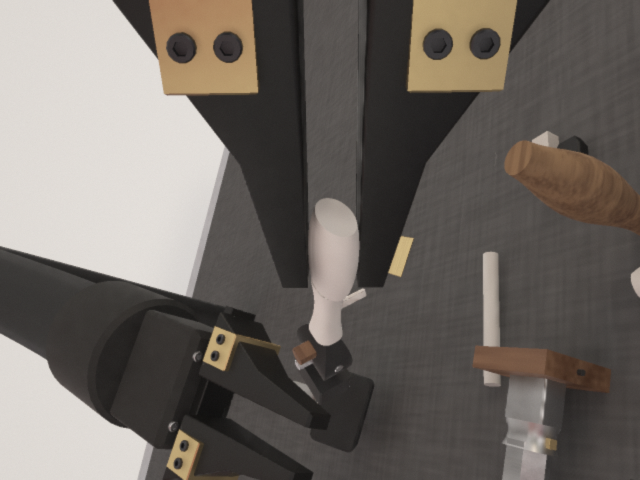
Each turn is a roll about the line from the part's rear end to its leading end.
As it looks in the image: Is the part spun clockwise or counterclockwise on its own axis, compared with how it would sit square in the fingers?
Counterclockwise

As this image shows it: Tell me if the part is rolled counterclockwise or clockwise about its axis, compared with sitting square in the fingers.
Counterclockwise

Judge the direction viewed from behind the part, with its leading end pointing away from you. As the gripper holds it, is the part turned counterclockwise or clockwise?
Counterclockwise
